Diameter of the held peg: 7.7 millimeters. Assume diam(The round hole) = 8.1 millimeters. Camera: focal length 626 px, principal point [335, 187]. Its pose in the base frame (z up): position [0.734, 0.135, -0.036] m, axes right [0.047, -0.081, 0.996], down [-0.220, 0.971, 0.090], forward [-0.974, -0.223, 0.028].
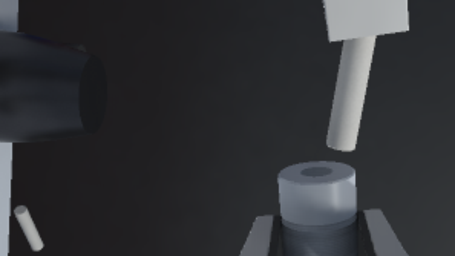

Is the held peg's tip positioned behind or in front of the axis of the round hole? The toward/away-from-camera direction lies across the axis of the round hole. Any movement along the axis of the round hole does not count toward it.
behind
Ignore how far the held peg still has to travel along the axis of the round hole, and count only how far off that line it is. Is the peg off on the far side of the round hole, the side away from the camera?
Yes
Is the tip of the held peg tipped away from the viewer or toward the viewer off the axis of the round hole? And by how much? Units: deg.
0°
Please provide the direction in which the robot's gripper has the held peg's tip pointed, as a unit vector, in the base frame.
[-0.52, 0.85, -0.08]
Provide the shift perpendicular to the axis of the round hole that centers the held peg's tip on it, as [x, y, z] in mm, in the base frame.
[9.2, 6.6, -5.9]
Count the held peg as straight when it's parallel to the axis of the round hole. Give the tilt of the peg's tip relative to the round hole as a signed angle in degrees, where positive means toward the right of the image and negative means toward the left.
-12°
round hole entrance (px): [316, 171]
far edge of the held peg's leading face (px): [339, 143]
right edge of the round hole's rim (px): [332, 170]
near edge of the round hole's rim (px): [316, 176]
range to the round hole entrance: 15.4 cm
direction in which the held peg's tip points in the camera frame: [-0.17, 0.93, 0.32]
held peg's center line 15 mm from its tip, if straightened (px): [337, 89]
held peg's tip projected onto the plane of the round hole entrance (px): [340, 158]
